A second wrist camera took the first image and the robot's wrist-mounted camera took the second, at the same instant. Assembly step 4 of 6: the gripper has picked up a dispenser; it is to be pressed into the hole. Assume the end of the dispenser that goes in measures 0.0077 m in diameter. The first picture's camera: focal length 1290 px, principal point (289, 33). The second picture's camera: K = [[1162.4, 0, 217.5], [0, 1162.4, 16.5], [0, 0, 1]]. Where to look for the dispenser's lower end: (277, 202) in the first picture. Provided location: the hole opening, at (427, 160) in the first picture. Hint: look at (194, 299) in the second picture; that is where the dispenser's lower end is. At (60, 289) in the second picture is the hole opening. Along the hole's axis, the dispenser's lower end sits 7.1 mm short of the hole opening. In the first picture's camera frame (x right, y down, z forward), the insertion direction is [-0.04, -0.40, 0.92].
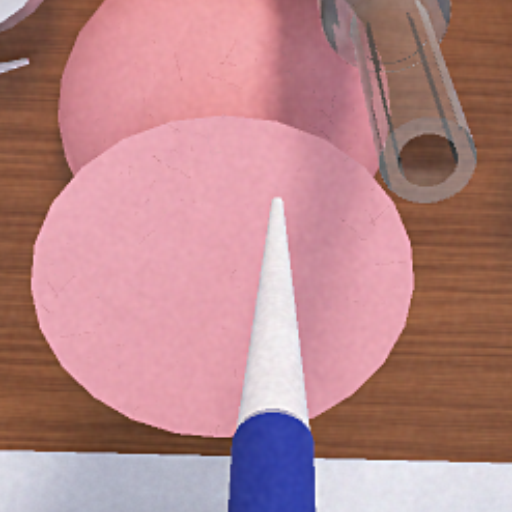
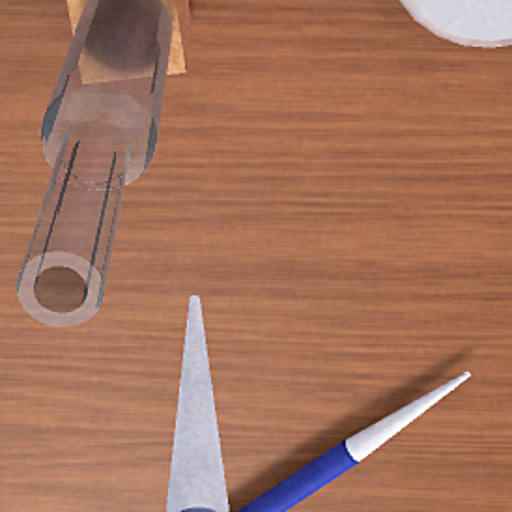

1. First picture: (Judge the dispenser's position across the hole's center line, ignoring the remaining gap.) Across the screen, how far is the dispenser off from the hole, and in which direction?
21.5 mm to the left
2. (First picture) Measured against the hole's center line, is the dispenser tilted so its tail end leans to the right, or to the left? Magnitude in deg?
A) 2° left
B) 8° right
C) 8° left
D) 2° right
A
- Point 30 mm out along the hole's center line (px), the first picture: (463, 283)
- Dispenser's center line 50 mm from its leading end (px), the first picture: (272, 462)
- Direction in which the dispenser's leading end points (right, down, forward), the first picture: [0.00, -0.40, 0.92]
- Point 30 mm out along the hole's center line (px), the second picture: (28, 417)
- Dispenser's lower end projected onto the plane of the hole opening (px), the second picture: (196, 273)
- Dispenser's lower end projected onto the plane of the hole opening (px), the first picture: (275, 176)
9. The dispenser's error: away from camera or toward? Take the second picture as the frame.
Toward the camera.
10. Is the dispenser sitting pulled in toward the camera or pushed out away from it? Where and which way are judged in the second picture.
Pulled in toward the camera, 6.5 mm.
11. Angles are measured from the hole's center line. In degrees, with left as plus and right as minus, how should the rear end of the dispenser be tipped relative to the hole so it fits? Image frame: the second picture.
+2°
